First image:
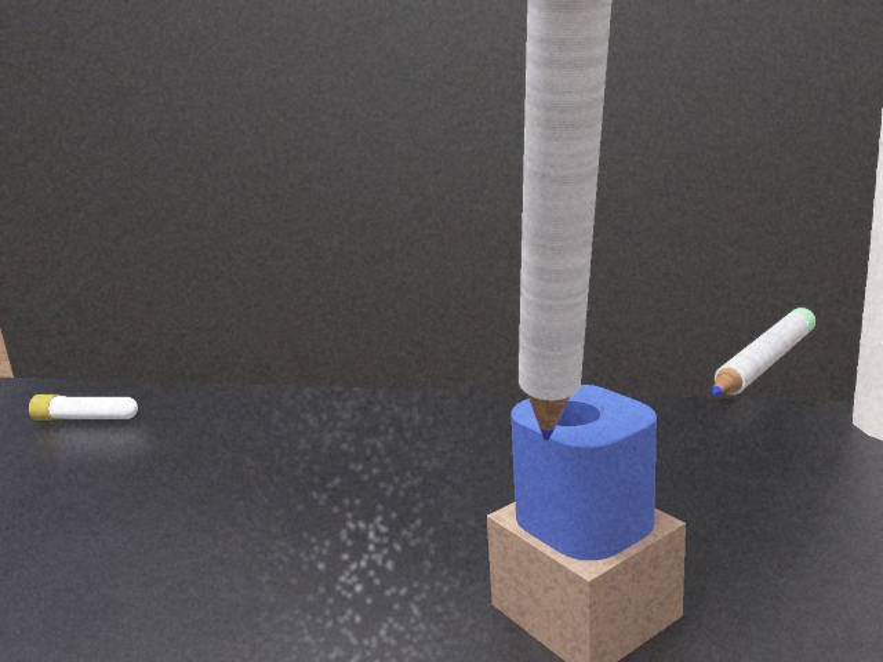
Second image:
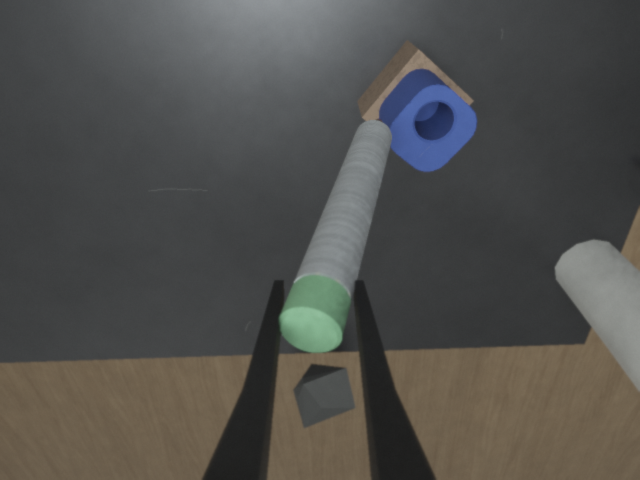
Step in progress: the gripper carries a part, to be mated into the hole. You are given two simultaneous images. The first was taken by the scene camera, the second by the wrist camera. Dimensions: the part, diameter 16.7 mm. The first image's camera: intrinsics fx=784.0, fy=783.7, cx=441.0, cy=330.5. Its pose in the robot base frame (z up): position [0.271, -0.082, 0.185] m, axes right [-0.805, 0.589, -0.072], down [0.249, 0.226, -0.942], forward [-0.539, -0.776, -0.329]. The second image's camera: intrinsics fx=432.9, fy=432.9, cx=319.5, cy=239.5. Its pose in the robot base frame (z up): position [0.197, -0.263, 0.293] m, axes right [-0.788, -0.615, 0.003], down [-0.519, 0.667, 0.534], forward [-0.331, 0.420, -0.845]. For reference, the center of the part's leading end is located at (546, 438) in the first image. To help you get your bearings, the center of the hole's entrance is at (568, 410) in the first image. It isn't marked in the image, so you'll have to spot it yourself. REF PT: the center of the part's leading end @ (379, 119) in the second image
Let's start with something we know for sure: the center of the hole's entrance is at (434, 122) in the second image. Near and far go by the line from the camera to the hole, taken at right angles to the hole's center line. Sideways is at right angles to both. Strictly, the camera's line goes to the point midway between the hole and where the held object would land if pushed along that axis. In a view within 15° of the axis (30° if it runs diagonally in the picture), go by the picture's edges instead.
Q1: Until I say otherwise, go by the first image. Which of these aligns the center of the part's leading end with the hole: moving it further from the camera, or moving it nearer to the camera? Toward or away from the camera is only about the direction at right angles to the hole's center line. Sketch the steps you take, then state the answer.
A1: The first image: leading end at (546, 438), hole at (568, 410)
The second image: leading end at (379, 119), hole at (434, 122)
Let g be the gap along the axis, d the offset away from the first image's camera, and s the offset to the right in the first image
s ≈ -6.8 mm
In the first image it looks -7.9 mm out along the axis: 0.9 g + 0.43 d + 0.01 s = -7.9
In the second image it looks -19.9 mm across the axis (right is positive): 0.84 d - 0.54 s = -19.9
Solving: g = 4.7 mm, d = -28.1 mm
Answer: further
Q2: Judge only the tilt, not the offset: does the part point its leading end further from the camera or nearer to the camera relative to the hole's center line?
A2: further
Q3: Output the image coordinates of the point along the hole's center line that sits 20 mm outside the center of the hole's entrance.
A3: (567, 352)
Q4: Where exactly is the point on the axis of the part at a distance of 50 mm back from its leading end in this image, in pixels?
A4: (554, 287)
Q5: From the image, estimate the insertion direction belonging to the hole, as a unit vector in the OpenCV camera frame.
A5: [0.07, 0.94, 0.33]
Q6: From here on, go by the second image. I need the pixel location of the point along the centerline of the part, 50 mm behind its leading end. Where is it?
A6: (363, 168)
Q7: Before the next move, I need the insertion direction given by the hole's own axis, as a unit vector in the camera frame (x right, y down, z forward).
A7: [0.00, -0.53, 0.85]
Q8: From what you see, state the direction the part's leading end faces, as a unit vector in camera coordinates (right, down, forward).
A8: [0.23, -0.60, 0.76]
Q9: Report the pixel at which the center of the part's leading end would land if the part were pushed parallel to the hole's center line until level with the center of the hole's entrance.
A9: (378, 117)
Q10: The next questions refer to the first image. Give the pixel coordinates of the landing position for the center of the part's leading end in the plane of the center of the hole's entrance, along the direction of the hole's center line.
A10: (546, 452)
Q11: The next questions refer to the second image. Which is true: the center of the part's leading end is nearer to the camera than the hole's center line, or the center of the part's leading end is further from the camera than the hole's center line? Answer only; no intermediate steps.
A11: nearer
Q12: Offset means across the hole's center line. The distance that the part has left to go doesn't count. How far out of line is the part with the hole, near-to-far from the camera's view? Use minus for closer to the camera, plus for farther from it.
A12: -18.3 mm
